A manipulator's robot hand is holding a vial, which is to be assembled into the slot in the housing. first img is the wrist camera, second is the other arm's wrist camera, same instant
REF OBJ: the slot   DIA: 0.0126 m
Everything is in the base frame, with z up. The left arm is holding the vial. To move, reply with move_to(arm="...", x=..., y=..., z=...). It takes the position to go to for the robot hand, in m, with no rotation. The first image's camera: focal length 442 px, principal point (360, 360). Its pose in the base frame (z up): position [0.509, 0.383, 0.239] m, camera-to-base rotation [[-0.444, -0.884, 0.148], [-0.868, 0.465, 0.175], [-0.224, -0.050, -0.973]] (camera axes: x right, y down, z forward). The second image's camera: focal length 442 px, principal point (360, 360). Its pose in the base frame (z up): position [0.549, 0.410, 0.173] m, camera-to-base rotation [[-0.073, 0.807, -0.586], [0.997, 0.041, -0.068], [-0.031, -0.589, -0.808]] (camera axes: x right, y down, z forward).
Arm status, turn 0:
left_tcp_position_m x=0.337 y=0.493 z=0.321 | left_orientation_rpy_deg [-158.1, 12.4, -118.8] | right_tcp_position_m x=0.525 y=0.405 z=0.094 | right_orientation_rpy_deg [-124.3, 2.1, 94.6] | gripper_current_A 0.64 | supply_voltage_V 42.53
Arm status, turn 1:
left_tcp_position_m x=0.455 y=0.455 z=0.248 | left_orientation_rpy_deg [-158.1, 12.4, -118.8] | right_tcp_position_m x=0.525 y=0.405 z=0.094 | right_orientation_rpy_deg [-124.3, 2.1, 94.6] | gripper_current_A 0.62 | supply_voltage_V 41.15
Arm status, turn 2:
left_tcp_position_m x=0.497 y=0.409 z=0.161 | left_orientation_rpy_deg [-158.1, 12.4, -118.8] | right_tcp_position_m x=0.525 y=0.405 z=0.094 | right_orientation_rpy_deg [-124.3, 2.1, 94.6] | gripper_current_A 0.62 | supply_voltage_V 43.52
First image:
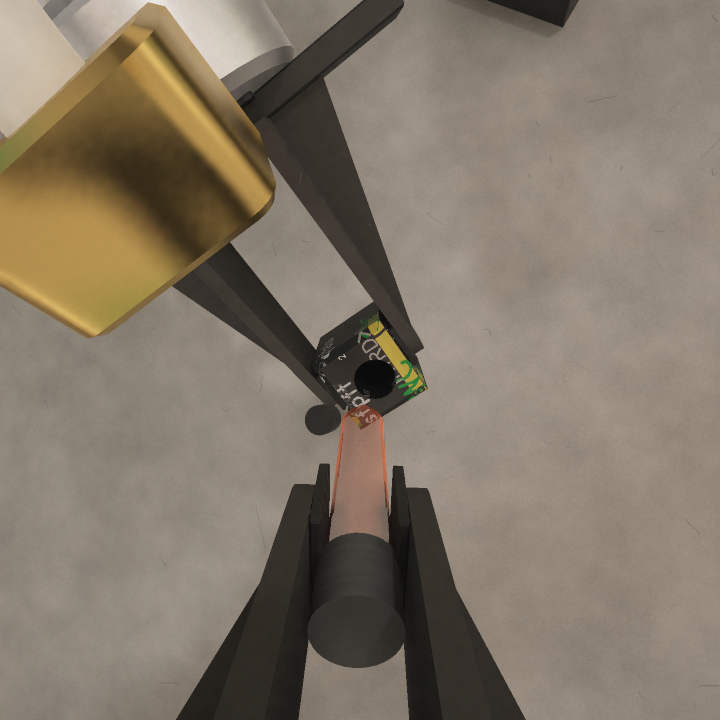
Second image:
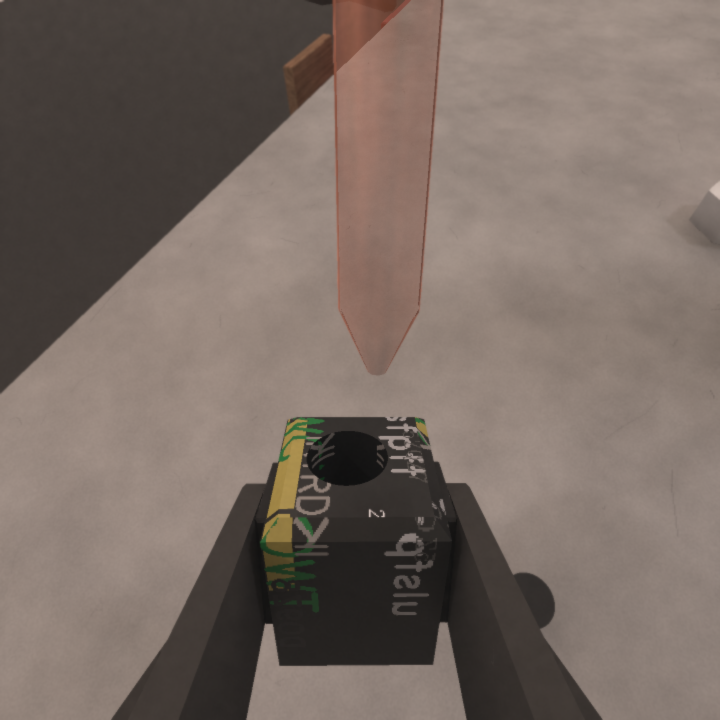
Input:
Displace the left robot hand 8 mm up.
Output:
move_to(arm="left", x=0.497, y=0.409, z=0.169)

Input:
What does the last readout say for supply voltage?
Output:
43.52 V
